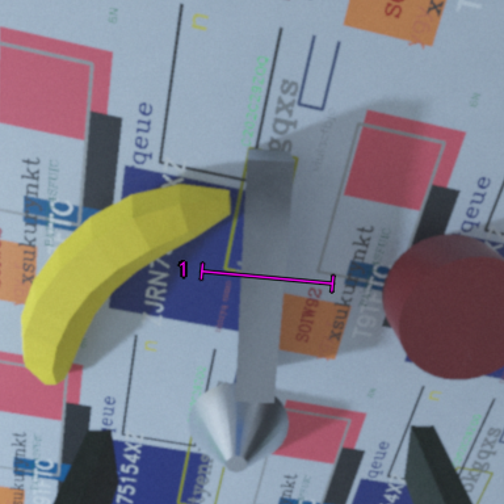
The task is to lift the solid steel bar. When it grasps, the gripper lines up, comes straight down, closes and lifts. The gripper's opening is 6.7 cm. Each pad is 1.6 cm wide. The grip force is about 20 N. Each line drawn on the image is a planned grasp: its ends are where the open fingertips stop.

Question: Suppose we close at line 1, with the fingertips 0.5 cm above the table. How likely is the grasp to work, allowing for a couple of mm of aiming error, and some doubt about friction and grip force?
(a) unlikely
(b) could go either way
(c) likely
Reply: c
